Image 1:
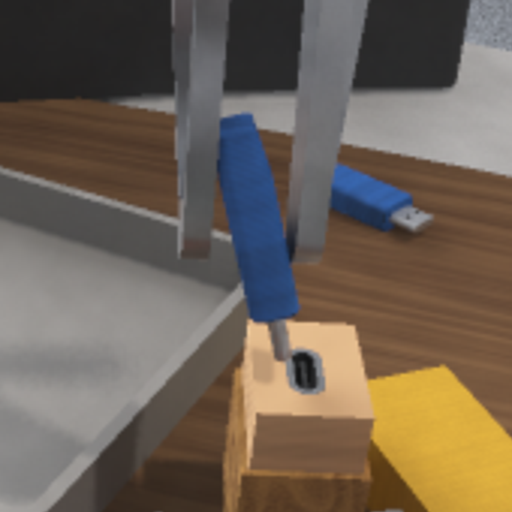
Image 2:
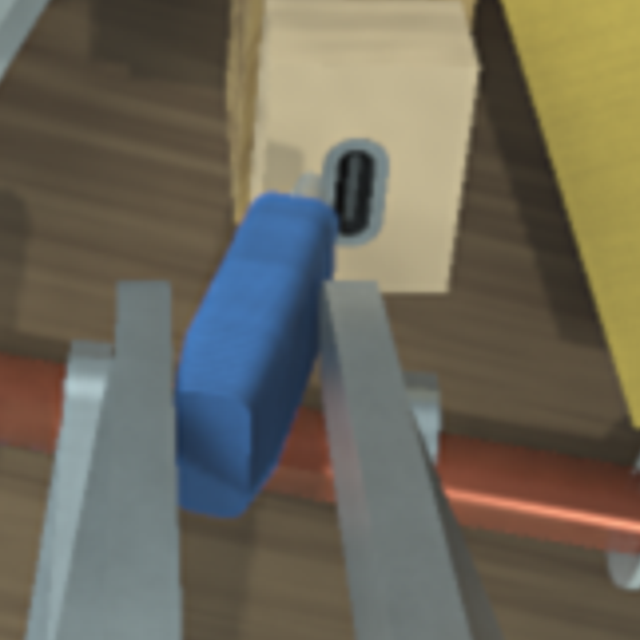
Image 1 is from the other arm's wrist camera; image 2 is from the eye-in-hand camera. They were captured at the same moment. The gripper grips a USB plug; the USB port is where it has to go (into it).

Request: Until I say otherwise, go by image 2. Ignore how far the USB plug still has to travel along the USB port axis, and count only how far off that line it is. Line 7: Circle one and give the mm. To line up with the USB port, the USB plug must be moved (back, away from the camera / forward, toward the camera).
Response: Back, away from the camera, 0.8 mm

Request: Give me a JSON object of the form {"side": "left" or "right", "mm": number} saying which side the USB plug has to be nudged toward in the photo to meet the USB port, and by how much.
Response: {"side": "right", "mm": 3.6}

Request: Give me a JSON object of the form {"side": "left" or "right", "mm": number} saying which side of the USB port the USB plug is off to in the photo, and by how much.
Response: {"side": "left", "mm": 3.6}

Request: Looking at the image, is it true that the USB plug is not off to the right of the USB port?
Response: Yes

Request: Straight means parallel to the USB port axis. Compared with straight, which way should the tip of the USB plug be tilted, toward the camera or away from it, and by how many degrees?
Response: Toward the camera, 12°

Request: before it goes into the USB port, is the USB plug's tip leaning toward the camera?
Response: no

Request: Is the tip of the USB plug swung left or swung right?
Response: It's swung right.

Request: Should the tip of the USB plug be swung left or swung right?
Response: It should be swung left.
